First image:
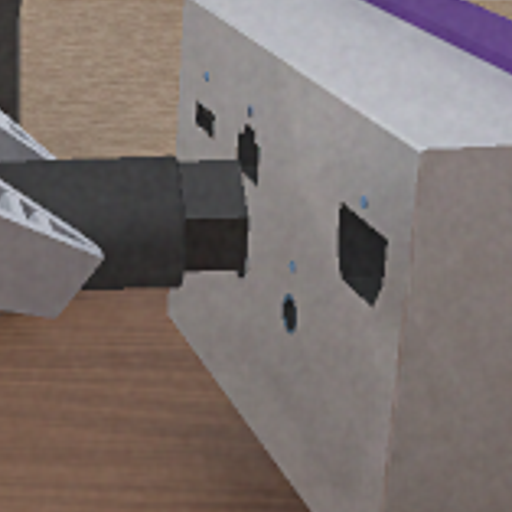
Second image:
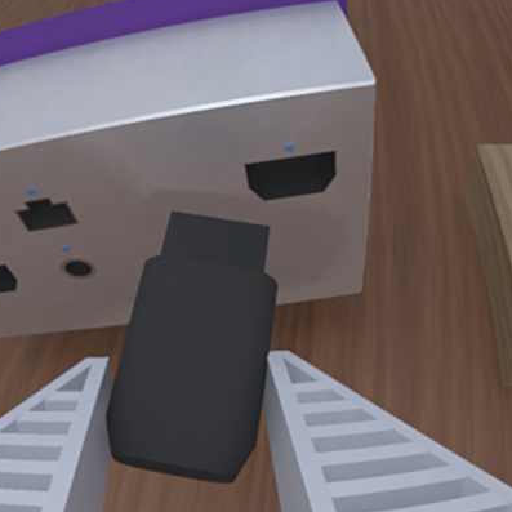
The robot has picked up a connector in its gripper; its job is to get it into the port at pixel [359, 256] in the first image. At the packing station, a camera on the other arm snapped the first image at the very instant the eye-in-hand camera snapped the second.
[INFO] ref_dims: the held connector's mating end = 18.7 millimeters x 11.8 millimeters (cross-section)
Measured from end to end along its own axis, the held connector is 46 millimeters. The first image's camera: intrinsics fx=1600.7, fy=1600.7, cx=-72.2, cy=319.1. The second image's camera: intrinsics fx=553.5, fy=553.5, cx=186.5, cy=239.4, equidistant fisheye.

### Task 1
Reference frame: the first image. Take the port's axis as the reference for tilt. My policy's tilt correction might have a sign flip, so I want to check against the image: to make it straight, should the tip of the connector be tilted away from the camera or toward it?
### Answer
The tip should be tilted away from the camera.
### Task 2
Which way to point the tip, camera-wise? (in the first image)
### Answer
Away from the camera.
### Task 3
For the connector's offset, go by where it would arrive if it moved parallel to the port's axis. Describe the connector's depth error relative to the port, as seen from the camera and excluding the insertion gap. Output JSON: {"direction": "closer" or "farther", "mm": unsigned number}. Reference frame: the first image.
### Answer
{"direction": "farther", "mm": 14.8}
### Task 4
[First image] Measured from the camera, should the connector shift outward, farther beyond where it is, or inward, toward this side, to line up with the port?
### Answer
Inward
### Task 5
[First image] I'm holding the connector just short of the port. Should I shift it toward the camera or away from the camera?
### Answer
I should shift it toward the camera.
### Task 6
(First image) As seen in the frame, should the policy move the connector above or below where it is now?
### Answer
Below
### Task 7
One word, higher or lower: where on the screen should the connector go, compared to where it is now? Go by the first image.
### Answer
lower
